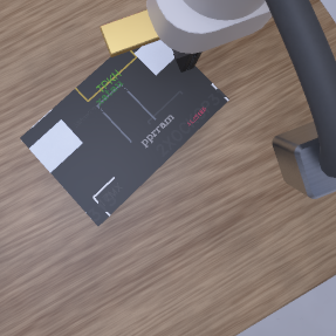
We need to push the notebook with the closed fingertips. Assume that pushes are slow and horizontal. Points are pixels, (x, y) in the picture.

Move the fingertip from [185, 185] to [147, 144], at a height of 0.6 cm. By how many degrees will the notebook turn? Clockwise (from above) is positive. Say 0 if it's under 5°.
0
